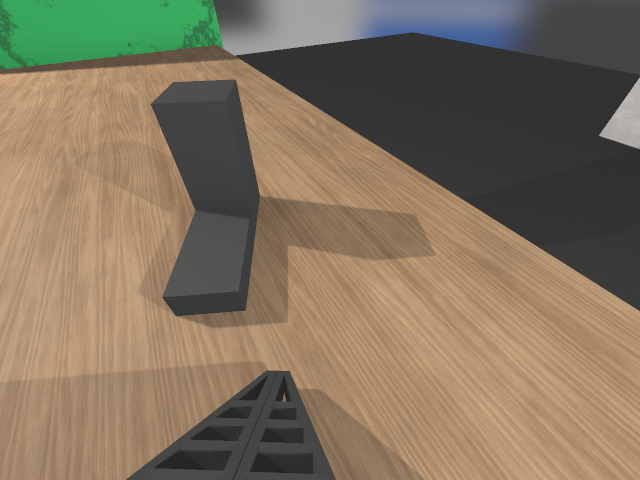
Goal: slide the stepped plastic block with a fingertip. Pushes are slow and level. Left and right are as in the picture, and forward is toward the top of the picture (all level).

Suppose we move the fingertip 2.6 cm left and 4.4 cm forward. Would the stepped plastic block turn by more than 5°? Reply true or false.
false

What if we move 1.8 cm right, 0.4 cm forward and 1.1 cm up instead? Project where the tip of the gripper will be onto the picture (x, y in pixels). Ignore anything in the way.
[326, 355]
